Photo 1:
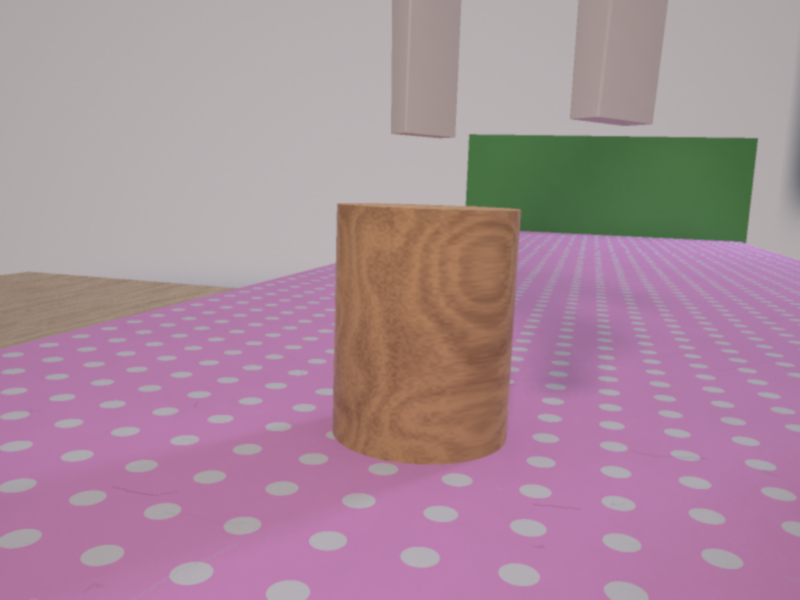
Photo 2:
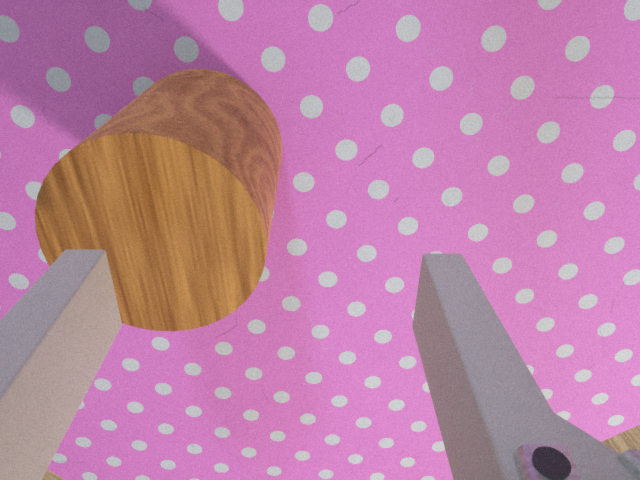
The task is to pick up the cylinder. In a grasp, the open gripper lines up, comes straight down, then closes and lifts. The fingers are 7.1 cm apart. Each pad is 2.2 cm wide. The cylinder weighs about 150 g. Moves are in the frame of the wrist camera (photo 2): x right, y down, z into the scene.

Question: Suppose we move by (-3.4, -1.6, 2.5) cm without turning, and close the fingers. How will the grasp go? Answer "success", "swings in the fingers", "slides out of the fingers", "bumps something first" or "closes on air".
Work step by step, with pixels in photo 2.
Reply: Open fingertips: (32, 225) and (282, 228)
Their height above the table: 7.5 cm
Way in: clear.
The fingers overlap it by 0.5 cm from their tips.
Width at the pads: 6.2 cm
Once gripped, the pads press on it head-on.
Weight: about 150 g
Center of mass: (185, 185), 0.2 cm horizontally from the middle of where it's gripped
The pads can hold that.
Answer: success
